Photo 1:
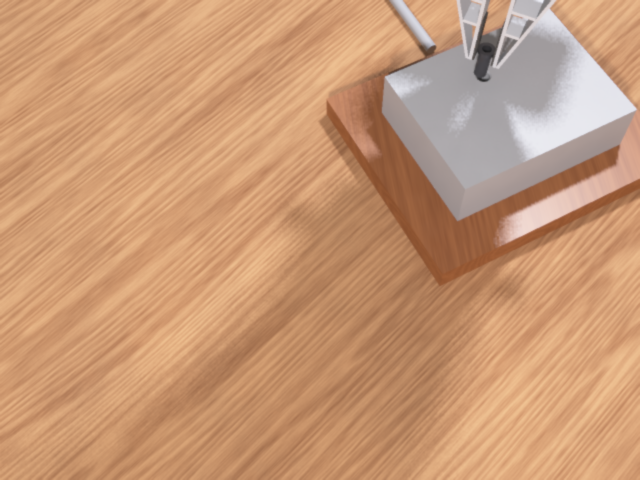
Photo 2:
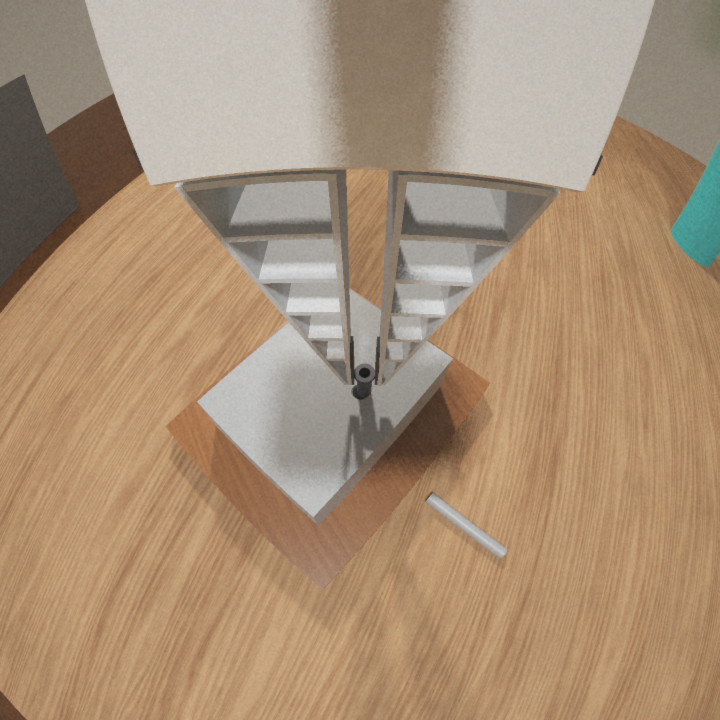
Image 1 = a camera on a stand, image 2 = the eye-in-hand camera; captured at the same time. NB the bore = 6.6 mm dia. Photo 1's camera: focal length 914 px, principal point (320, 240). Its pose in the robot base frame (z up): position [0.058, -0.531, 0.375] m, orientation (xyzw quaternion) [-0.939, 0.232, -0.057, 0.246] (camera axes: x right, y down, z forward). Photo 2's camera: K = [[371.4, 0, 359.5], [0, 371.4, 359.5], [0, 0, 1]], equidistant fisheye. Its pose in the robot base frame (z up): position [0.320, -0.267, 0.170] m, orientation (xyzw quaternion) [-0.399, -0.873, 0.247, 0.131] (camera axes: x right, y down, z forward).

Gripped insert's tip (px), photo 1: (480, 72)
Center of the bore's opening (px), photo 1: (483, 75)
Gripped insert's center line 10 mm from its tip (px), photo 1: (484, 58)
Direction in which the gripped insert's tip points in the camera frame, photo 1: [-0.04, 0.51, 0.86]
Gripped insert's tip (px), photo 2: (364, 390)
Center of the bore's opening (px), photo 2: (359, 392)
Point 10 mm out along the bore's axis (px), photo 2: (360, 381)
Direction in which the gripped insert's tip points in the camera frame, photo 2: [0.00, 0.50, 0.87]
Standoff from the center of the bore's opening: 1.3 mm
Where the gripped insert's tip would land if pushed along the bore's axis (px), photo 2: (364, 392)
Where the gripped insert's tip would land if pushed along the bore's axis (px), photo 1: (479, 74)

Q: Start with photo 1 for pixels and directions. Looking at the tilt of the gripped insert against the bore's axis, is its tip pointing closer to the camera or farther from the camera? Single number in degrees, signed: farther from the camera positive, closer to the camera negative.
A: -2

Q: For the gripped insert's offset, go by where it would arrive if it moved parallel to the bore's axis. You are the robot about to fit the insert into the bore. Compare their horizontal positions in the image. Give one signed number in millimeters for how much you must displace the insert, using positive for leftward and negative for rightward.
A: -1.9 mm

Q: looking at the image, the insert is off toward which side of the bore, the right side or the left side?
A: the left side

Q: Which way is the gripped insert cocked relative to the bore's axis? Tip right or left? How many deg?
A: 2° left

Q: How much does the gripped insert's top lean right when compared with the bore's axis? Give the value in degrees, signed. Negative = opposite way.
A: 2
